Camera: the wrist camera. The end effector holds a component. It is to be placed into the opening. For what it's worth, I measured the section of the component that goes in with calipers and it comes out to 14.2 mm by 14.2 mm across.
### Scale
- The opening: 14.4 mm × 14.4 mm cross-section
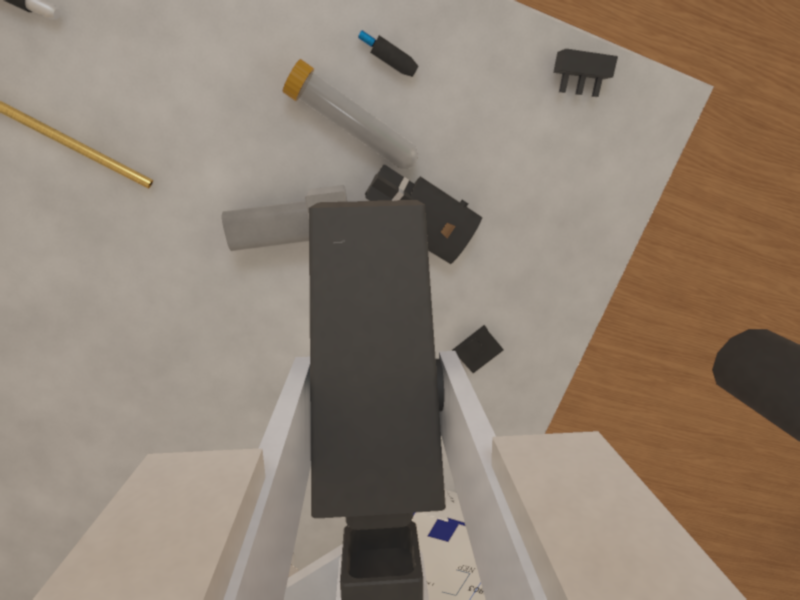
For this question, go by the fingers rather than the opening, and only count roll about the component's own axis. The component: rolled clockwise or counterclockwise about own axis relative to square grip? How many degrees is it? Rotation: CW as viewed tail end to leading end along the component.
0 deg
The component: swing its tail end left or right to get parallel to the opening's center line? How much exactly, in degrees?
0 deg
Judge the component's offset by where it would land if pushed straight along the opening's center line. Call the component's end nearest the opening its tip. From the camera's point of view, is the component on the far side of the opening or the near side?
The far side
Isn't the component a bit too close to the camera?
No
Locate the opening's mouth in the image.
[380, 549]
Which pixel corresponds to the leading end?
[379, 505]
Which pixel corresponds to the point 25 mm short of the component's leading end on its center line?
[375, 401]
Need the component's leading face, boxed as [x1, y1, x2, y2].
[346, 484, 412, 530]
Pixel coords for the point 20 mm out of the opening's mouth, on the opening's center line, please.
[378, 470]
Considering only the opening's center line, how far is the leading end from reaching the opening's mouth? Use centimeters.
0.99 cm
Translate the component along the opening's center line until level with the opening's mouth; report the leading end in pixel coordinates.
[380, 543]
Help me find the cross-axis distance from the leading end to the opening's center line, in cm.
0.18
